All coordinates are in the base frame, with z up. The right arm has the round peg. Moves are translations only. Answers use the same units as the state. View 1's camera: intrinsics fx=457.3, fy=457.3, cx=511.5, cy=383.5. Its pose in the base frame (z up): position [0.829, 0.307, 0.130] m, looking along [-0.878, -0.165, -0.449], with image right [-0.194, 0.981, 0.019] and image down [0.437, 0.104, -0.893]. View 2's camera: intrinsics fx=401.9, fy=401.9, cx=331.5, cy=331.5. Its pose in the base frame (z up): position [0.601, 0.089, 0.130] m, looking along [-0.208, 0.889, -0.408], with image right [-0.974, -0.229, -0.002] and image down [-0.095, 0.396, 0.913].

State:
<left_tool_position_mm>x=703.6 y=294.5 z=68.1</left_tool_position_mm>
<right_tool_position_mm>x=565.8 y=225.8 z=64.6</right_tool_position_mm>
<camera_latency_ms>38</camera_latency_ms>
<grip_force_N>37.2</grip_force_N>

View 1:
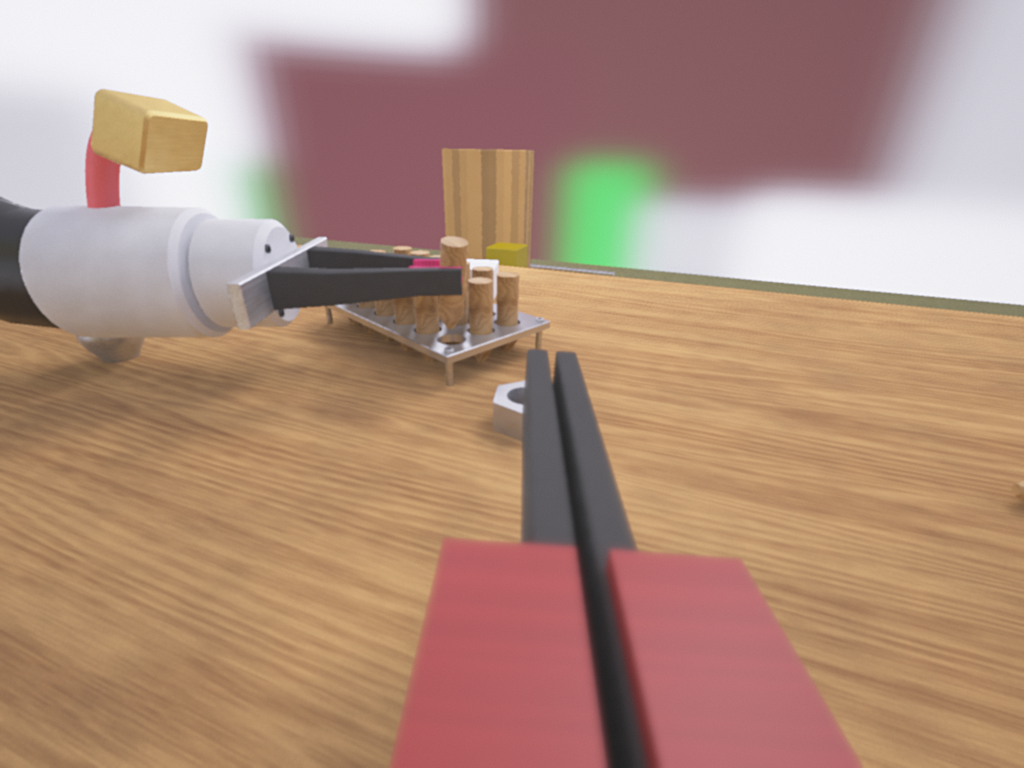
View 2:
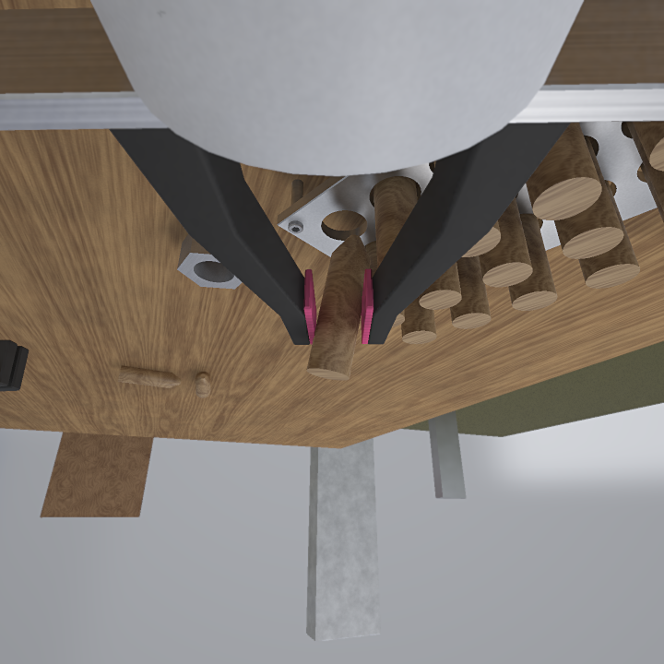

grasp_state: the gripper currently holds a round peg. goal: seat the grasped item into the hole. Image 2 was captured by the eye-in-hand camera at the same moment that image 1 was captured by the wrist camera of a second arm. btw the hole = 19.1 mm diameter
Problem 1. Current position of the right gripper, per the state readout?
x=565.8 y=225.8 z=64.6
